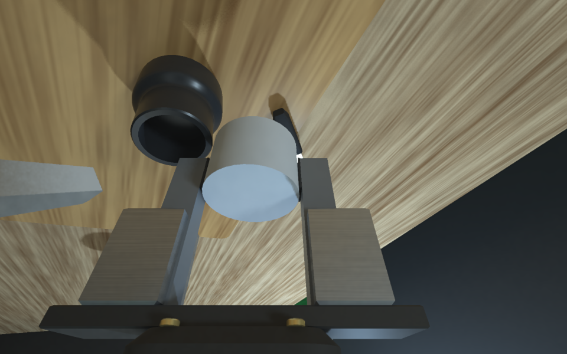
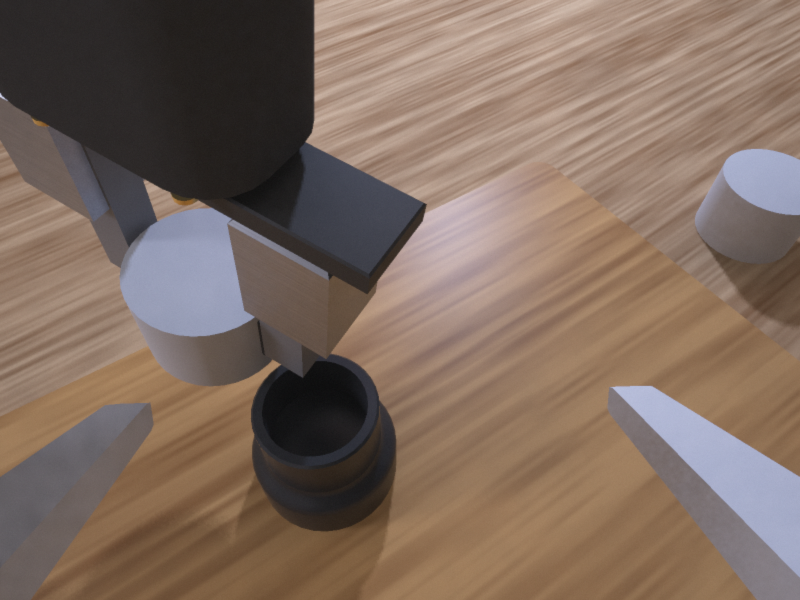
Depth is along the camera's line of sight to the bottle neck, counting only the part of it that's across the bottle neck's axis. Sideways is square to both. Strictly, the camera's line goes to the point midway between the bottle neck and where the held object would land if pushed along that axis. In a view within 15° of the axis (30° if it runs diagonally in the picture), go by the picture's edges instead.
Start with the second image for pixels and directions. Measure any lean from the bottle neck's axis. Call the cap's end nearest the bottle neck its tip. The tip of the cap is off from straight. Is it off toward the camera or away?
away

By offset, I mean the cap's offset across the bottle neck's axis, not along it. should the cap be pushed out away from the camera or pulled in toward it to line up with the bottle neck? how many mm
pulled in toward the camera, 37 mm

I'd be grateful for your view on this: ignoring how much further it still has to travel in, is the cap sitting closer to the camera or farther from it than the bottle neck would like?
farther

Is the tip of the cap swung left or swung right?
It's swung left.

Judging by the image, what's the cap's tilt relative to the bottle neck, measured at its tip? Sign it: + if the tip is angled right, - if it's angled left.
-4°

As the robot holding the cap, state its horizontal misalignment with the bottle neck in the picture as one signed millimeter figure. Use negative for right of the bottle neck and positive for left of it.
+19 mm

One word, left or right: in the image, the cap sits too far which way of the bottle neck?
left

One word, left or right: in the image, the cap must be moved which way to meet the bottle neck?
right
